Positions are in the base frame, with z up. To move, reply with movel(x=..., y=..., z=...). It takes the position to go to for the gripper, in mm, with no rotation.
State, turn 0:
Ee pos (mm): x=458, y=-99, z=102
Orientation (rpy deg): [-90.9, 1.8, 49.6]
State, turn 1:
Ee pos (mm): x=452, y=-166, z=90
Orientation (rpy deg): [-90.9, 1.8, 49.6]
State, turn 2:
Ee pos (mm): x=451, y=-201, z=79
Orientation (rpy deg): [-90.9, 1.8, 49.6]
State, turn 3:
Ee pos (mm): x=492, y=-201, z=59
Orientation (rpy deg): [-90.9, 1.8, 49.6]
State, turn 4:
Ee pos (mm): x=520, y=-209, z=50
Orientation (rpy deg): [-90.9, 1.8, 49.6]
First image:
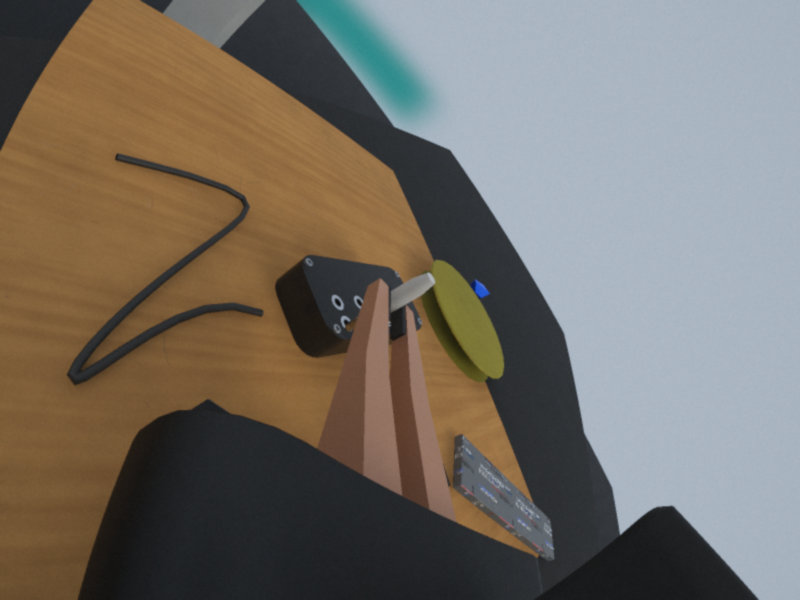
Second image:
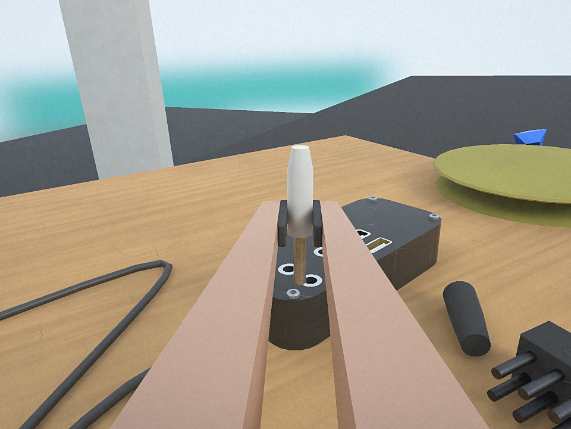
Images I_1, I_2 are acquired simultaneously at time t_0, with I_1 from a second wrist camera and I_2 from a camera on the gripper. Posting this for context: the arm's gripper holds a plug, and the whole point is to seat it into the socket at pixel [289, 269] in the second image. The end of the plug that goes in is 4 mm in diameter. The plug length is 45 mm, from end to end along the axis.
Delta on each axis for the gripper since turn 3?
x=28, y=-8, z=-9
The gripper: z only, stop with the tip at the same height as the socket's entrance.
movel(x=520, y=-209, z=45)
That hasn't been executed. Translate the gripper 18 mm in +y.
movel(x=520, y=-191, z=50)
